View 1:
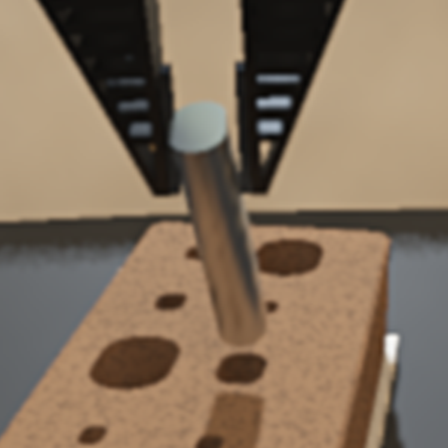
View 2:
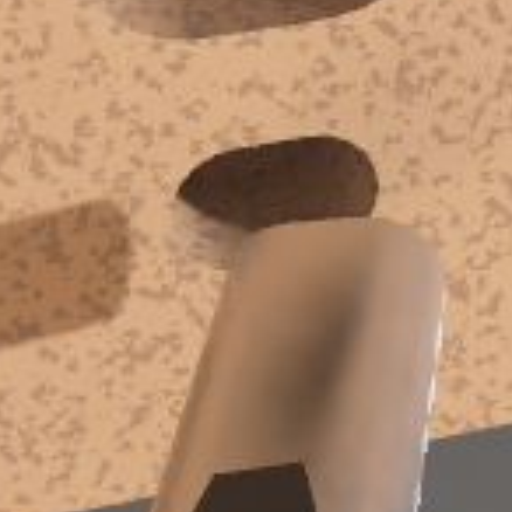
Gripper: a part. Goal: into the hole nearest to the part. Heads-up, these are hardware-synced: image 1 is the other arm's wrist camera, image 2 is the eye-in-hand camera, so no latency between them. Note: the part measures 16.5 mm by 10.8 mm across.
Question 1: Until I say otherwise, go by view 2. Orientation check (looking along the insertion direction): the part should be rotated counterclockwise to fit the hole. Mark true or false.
False
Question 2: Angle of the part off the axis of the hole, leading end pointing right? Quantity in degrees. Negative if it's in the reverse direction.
20
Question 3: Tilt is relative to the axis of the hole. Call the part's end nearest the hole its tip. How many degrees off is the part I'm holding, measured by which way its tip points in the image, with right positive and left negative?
20°
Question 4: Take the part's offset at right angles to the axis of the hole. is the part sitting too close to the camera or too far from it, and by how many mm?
too far from the camera, 0.8 mm
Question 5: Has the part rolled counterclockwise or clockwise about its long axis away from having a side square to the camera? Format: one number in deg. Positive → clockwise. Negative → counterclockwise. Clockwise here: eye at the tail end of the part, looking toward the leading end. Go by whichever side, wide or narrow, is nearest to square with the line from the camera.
-22
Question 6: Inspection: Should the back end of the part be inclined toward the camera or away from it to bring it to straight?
The back end should be inclined 10° away from the camera.
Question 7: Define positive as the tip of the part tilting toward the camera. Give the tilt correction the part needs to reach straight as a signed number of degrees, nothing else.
10
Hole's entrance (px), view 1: [241, 368]
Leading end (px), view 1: [242, 320]
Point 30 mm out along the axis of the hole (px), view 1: [237, 246]
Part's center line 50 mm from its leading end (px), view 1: [203, 147]
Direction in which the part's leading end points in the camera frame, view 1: [0.20, 0.59, 0.78]
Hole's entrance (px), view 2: [275, 203]
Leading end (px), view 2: [335, 284]
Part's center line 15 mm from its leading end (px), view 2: [307, 408]
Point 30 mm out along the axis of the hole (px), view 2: [379, 453]
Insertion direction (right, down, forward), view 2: [-0.23, -0.36, 0.90]
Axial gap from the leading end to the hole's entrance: 11.2 mm
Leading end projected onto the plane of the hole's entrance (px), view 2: [299, 202]
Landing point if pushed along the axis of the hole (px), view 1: [243, 364]
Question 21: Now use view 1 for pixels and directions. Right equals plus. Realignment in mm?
-0.6 mm
